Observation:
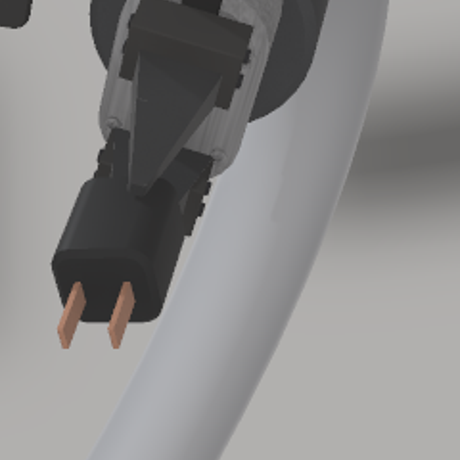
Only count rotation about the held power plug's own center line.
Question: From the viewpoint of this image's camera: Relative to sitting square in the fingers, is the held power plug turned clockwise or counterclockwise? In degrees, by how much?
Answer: counterclockwise, 23°
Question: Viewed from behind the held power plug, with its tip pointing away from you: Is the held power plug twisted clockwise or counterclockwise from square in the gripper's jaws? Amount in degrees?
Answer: clockwise, 23°
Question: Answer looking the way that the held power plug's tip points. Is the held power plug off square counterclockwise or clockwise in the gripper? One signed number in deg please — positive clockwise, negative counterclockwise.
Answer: 23
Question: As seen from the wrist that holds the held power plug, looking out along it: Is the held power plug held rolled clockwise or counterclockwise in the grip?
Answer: clockwise
